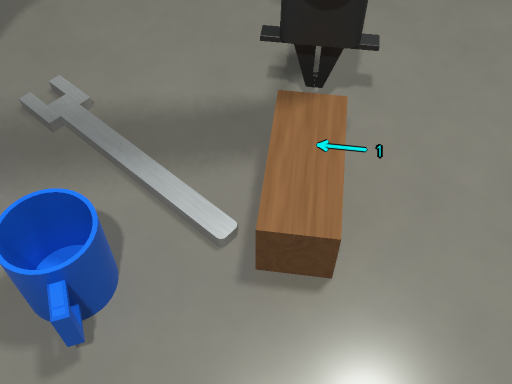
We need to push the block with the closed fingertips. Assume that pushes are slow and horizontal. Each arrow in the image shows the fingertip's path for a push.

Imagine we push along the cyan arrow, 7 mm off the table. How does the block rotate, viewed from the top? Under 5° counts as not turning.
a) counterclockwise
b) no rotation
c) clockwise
a
